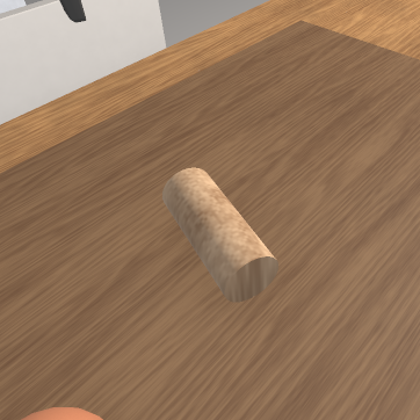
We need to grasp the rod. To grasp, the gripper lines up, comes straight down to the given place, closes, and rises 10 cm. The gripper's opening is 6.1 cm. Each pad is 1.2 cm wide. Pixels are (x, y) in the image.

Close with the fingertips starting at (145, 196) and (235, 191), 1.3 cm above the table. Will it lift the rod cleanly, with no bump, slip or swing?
No.
